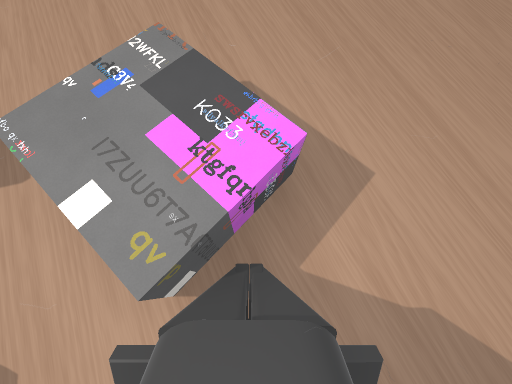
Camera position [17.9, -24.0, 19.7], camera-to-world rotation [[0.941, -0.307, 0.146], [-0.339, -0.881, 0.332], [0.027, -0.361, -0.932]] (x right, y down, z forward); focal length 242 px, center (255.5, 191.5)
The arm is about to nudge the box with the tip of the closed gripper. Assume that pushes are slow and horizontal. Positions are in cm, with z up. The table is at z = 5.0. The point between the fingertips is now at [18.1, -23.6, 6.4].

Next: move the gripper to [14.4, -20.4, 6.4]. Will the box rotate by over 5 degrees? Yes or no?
Yes

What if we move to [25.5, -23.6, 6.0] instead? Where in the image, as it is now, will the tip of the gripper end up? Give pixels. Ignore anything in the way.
[369, 230]

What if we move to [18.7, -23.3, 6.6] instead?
[258, 267]

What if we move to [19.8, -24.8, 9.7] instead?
[301, 287]

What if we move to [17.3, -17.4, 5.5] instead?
[206, 184]
